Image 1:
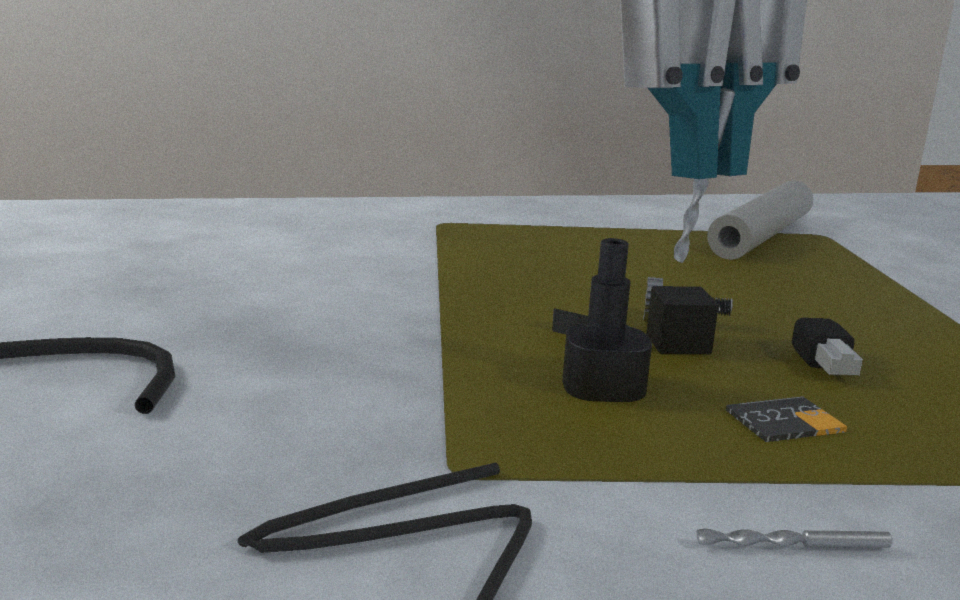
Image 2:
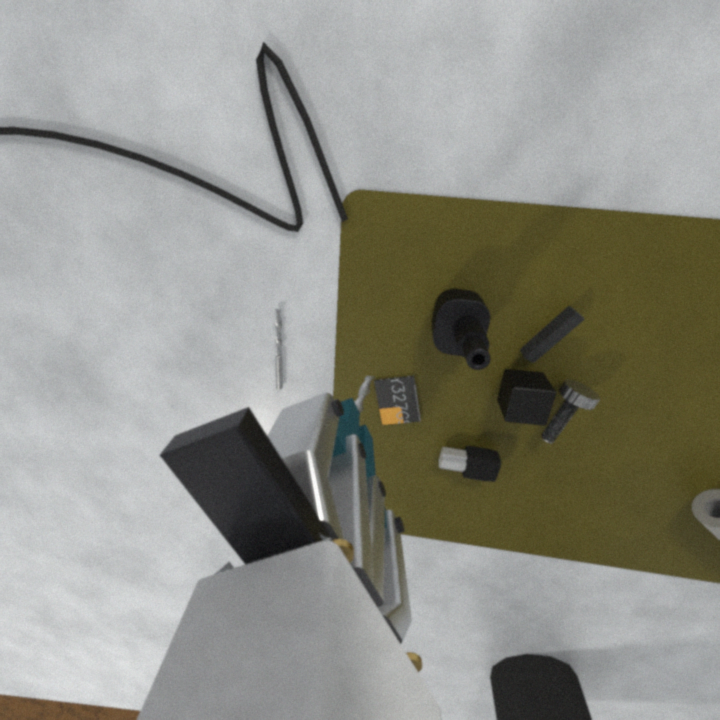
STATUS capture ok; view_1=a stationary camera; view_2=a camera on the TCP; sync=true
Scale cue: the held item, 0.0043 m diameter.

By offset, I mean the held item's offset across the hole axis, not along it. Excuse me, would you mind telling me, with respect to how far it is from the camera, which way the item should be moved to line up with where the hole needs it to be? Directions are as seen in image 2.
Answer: Nearer the camera
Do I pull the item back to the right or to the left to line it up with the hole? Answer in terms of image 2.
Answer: right
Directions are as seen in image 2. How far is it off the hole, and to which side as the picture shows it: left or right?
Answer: 45 mm to the left
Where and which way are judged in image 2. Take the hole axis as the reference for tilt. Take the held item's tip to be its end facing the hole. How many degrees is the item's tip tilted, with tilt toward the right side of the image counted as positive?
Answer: 8°
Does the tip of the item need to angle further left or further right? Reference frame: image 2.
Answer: Further left
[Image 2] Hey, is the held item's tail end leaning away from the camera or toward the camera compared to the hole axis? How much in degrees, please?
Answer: Away, 5°
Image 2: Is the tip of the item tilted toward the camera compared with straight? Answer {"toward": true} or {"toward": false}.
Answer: {"toward": true}
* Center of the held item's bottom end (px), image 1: (678, 259)
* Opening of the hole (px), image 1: (614, 241)
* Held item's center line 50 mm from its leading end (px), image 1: (725, 97)
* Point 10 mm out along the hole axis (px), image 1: (617, 213)
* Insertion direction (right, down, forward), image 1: [-0.05, 0.94, 0.33]
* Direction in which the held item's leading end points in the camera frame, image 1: [-0.17, 0.88, 0.44]
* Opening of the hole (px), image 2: (478, 360)
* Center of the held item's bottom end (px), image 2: (370, 377)
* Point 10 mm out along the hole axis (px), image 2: (482, 371)
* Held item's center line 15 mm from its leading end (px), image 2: (361, 400)
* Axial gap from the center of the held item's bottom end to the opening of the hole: 7 mm
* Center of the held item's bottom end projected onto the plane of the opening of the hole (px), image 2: (371, 369)
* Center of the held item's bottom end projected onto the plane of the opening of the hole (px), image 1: (675, 281)
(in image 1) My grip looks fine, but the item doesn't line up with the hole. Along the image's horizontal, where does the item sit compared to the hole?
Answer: To the right of it.
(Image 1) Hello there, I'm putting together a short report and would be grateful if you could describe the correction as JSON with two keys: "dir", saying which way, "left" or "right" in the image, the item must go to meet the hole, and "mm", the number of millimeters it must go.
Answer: {"dir": "left", "mm": 21}
